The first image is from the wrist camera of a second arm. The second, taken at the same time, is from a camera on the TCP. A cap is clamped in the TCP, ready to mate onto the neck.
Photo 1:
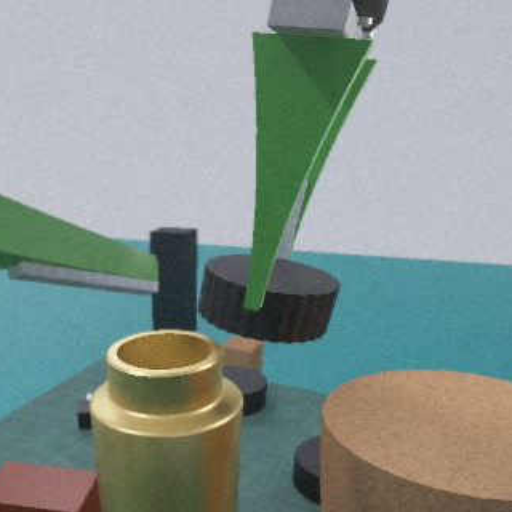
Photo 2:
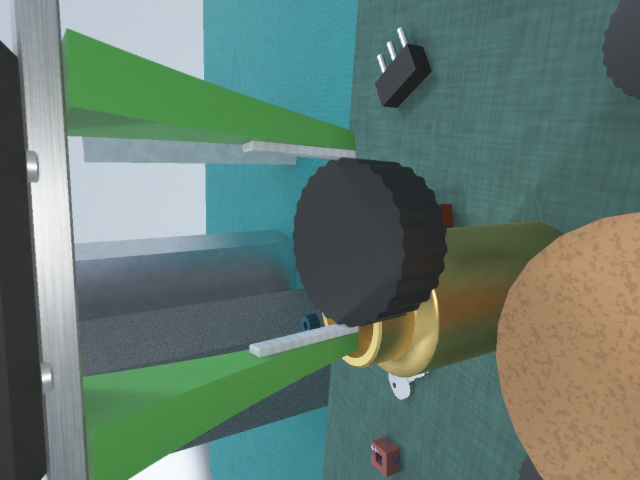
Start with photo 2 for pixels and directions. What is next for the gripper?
Swing the cap's back end 9° farther from the camera, pivoting on its leading end. Move the cap 2.3 cm down in the image and 3.4 cm farther from the camera. Then slide it straight on.
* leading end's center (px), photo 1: (260, 317)
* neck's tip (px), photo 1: (163, 350)
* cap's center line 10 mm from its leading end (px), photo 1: (267, 291)
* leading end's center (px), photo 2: (381, 239)
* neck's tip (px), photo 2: (346, 312)
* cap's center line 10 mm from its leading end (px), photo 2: (357, 241)
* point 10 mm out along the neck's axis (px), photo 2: (323, 316)
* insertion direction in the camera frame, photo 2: [0.88, -0.08, 0.47]
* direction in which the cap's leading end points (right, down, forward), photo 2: [0.79, -0.06, 0.61]
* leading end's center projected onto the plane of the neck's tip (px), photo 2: (391, 238)
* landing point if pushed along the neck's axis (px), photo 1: (260, 327)
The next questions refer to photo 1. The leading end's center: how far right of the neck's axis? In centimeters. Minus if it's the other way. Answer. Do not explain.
3.5
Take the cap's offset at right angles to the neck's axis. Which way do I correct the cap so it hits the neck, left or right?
left
